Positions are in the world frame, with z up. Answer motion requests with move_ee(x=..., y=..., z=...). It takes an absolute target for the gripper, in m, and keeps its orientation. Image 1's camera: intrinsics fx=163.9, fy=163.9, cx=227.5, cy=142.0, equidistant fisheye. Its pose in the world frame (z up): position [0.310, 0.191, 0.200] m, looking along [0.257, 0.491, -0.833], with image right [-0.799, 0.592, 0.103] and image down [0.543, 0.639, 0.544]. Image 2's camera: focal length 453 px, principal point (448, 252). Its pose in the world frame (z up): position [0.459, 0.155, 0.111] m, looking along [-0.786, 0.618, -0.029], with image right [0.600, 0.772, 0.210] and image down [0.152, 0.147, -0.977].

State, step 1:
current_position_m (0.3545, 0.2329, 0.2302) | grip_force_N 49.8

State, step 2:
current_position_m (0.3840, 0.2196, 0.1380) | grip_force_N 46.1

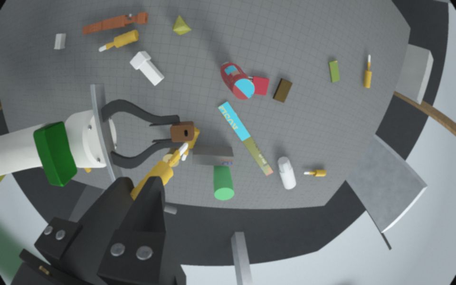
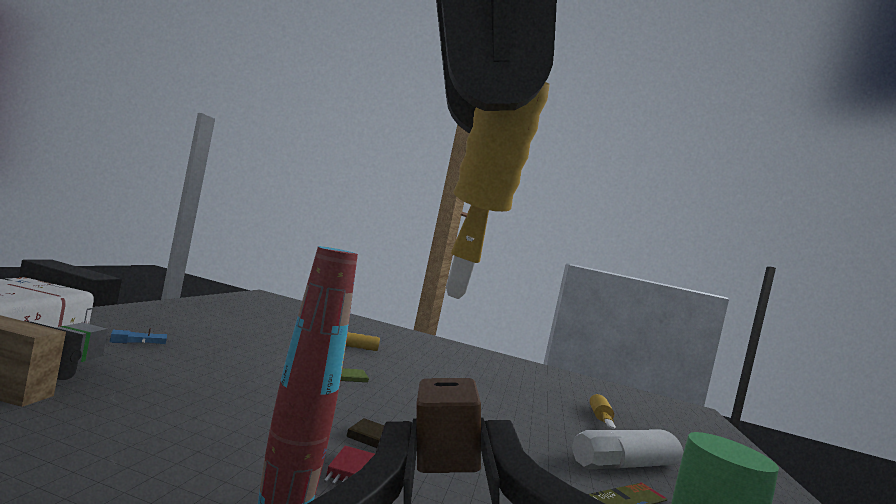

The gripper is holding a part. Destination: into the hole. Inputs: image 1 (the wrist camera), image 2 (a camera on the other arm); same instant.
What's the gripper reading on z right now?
0.1380
